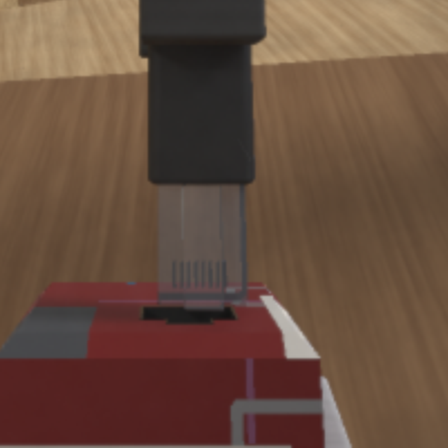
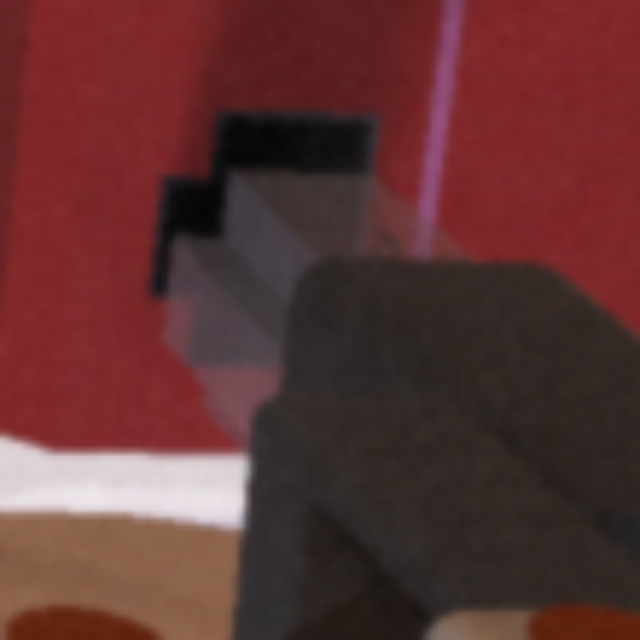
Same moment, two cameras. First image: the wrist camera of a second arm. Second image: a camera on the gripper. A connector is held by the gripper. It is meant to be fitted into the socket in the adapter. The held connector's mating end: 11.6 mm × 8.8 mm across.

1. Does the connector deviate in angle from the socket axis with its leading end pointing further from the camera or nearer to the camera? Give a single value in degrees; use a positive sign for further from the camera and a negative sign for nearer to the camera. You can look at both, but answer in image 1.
3

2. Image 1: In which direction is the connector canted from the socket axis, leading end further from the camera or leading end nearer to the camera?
Further

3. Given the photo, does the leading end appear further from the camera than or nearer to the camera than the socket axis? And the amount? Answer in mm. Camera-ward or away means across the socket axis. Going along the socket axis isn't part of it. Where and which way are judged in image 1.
Nearer, 0.2 mm

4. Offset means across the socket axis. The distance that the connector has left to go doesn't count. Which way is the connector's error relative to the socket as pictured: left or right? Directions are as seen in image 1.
Right
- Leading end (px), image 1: (201, 298)
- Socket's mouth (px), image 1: (187, 312)
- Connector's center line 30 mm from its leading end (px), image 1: (198, 68)
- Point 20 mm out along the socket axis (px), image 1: (186, 154)
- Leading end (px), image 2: (286, 290)
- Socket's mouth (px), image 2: (282, 240)
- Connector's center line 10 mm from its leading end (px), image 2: (367, 371)
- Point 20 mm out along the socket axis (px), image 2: (482, 407)
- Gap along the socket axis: 1.8 mm
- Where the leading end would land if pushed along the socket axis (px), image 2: (271, 276)
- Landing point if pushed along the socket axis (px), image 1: (201, 313)
